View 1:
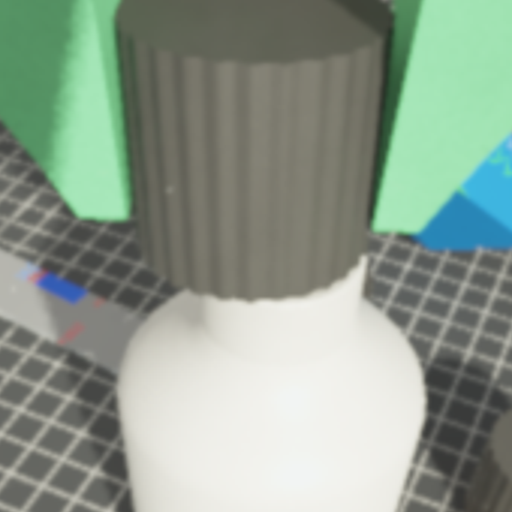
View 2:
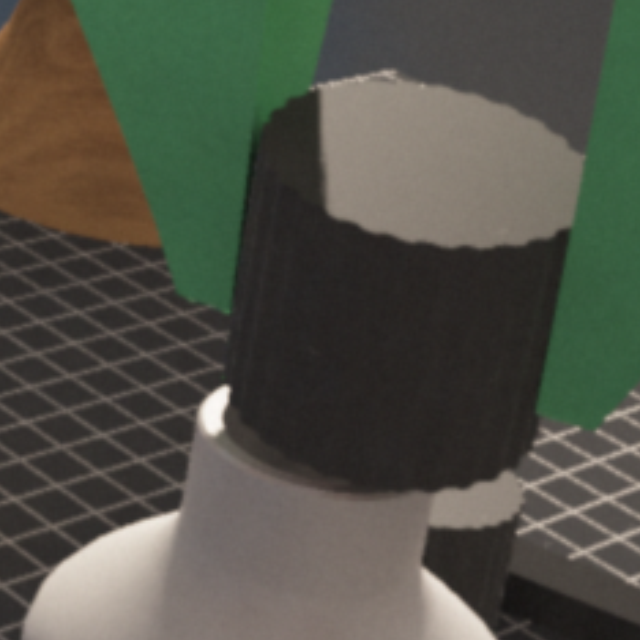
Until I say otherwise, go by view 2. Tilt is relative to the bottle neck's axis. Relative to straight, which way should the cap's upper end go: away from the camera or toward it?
Its upper end should go away from the camera.
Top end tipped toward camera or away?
toward
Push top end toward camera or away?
away
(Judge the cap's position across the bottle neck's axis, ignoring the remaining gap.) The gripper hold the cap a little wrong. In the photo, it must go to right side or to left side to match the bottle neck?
Left side
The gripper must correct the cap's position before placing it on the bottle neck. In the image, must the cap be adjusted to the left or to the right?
To the left
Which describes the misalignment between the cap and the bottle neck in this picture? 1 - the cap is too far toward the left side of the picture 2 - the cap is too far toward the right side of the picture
2
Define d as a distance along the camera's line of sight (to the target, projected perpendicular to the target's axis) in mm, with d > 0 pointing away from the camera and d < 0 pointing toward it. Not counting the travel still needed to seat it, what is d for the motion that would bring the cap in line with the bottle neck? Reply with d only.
-2.2
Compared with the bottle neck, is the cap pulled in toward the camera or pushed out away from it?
Pushed out
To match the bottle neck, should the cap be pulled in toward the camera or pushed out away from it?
Pulled in
